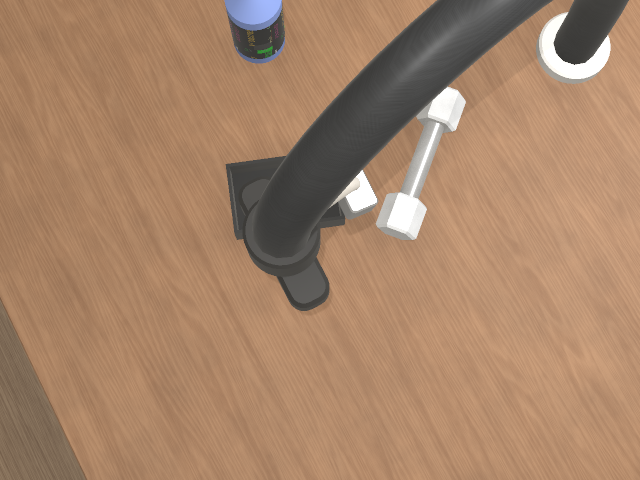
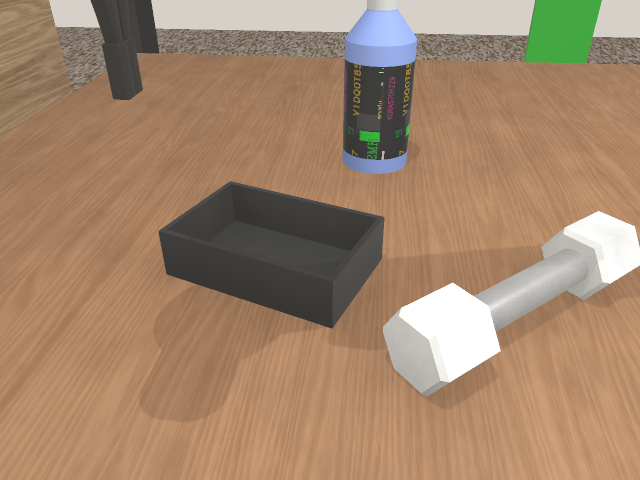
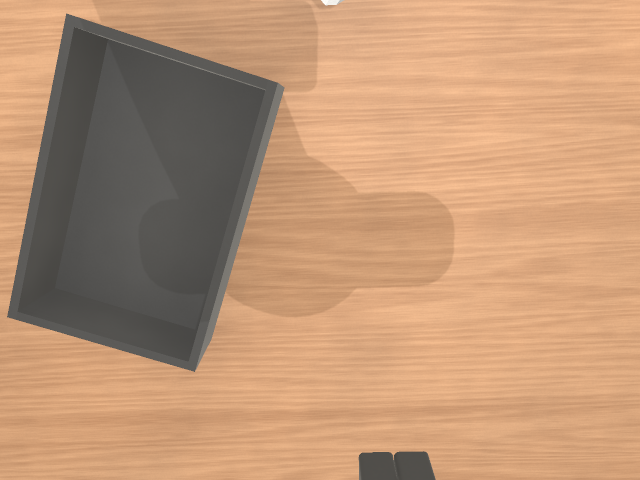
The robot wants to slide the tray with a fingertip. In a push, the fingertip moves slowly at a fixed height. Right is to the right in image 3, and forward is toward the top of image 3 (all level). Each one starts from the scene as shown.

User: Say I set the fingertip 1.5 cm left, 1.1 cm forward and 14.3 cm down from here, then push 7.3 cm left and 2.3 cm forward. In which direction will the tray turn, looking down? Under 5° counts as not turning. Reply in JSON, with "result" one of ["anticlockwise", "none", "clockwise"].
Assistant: {"result": "none"}

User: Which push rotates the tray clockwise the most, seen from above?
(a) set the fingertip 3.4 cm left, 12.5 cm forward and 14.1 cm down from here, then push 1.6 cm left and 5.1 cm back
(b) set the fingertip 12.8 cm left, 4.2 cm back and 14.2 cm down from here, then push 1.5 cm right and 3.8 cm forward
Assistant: (a)

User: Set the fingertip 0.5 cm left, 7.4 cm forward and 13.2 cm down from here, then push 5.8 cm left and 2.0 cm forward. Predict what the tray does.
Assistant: It slides, and turns counterclockwise by about 20° (seen from above).

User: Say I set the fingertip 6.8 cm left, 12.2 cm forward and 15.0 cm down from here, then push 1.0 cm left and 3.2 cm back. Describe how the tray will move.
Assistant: It slides along with almost no turn.

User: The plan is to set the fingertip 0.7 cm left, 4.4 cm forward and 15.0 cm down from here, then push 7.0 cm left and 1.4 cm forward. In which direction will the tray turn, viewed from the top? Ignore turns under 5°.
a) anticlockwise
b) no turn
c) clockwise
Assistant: a

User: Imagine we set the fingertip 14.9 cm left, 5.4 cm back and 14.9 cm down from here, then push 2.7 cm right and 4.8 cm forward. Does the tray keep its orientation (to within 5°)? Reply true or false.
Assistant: true

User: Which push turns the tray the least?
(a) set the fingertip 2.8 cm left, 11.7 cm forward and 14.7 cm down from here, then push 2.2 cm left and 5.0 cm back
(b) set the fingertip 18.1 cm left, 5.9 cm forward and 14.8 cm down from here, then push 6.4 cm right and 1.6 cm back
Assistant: (b)

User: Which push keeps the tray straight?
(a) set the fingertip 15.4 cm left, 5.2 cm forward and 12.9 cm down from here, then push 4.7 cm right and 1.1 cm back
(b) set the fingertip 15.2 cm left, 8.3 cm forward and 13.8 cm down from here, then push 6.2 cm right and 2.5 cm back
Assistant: (a)
